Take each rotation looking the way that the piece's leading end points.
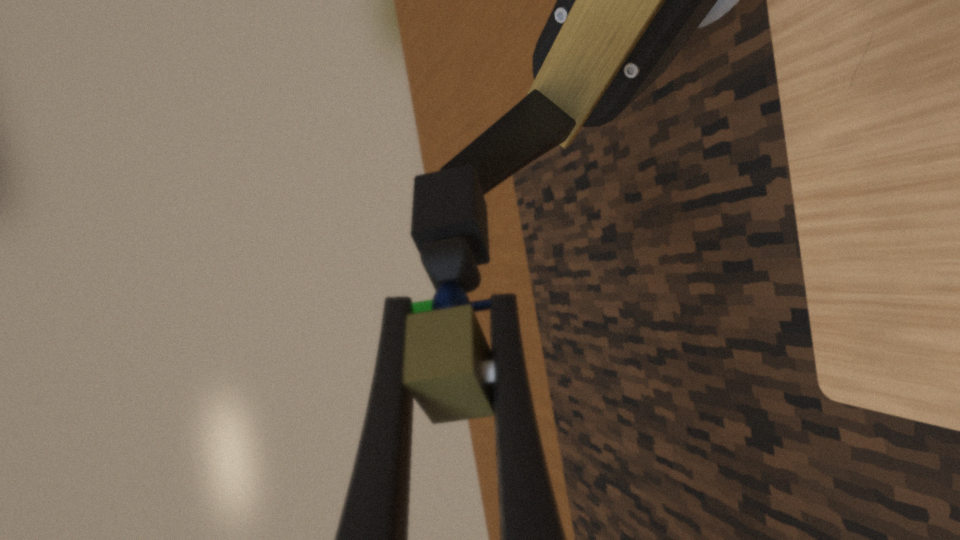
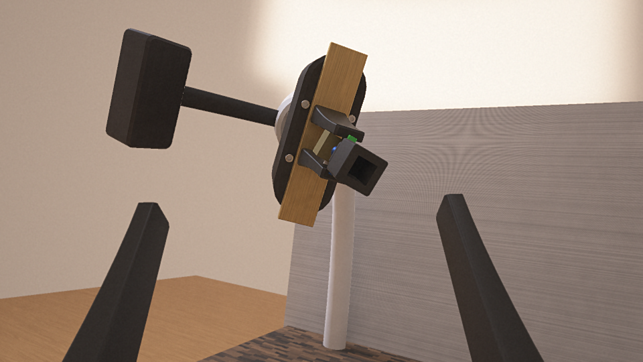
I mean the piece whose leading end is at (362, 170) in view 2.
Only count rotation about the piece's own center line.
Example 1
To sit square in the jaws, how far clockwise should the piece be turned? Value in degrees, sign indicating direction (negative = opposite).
13
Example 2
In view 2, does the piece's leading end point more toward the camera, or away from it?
Toward
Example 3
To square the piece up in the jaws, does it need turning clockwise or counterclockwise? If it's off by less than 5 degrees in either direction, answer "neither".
Clockwise
